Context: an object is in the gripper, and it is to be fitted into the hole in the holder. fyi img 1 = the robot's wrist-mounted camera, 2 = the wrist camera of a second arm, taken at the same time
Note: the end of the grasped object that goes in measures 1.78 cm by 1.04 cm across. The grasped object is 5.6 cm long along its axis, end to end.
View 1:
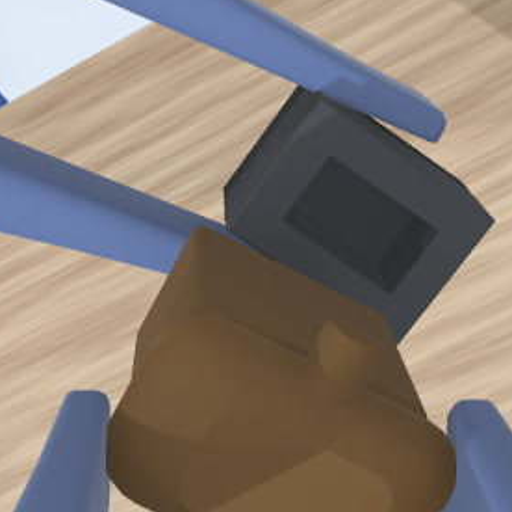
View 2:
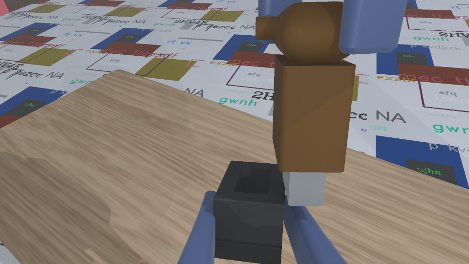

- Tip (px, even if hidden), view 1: (256, 294)
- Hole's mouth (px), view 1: (360, 225)
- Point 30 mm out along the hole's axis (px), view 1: (394, 301)
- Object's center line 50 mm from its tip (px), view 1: (281, 463)
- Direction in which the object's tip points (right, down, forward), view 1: [-0.02, -0.24, 0.97]
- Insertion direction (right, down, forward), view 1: [-0.01, -0.24, 0.97]
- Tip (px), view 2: (301, 191)
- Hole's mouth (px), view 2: (253, 179)
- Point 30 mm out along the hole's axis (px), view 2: (255, 95)
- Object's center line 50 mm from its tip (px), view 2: (311, 29)
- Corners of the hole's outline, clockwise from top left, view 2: (242, 167), (271, 169), (267, 194), (233, 191)
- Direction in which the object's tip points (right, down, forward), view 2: [0.01, 0.94, 0.33]
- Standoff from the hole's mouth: 0 mm
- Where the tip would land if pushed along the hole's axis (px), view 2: (301, 192)
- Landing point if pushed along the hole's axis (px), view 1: (256, 294)

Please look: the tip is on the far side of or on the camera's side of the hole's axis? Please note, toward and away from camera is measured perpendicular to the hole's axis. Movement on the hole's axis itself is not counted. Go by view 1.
Far side

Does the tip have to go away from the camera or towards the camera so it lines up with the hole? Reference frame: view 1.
Towards

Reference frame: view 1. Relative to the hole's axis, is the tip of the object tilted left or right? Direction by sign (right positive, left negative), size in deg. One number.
-1

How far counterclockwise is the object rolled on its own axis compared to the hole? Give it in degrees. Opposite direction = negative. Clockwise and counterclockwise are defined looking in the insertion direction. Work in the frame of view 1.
8

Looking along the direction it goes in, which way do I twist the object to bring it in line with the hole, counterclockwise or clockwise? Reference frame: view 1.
Twist it 8° clockwise.

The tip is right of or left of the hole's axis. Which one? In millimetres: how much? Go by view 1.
Left, 16 mm

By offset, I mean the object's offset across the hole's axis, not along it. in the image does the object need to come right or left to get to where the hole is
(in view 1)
right

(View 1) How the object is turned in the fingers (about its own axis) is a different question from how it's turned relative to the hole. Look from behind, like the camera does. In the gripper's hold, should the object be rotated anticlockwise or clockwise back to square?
It should be rotated anticlockwise by 26 degrees.

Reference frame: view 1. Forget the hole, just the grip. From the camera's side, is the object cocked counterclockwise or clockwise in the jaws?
clockwise
